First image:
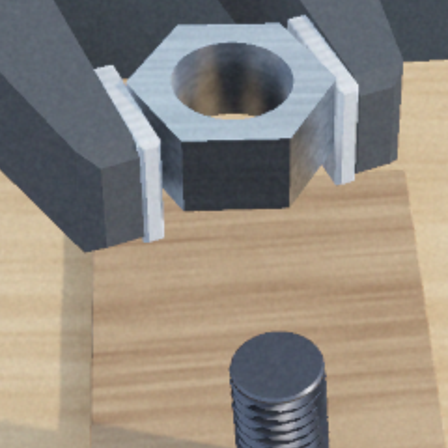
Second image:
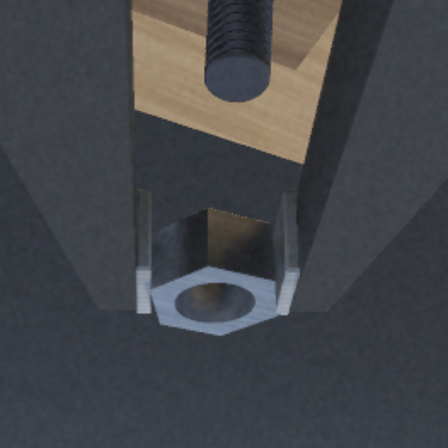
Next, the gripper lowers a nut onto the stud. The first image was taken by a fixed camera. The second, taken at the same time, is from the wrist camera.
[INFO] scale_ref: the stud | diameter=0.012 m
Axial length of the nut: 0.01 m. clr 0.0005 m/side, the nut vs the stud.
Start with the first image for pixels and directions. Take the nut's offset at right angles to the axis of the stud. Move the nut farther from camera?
No
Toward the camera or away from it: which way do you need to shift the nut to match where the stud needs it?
Toward
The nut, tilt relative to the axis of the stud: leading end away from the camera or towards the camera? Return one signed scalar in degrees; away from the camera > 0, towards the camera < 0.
-1
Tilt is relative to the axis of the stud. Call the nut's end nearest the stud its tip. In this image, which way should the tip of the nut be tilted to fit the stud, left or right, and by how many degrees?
Right, 3 degrees
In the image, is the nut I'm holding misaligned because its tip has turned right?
No
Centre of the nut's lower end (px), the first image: (233, 152)
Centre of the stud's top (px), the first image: (277, 364)
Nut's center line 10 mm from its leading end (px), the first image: (232, 81)
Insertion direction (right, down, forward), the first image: [-0.04, 0.71, 0.70]
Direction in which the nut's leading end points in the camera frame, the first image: [-0.09, 0.73, 0.68]
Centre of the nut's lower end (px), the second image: (214, 247)
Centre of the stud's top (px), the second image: (237, 80)
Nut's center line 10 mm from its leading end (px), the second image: (214, 302)
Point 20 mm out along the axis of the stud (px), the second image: (232, 178)
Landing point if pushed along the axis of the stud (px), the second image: (223, 71)
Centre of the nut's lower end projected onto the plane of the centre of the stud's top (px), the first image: (250, 360)
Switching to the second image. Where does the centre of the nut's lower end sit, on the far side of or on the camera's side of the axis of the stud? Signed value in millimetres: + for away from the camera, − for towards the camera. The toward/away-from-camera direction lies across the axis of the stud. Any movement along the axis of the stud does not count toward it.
-2.1
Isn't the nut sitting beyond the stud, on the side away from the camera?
No
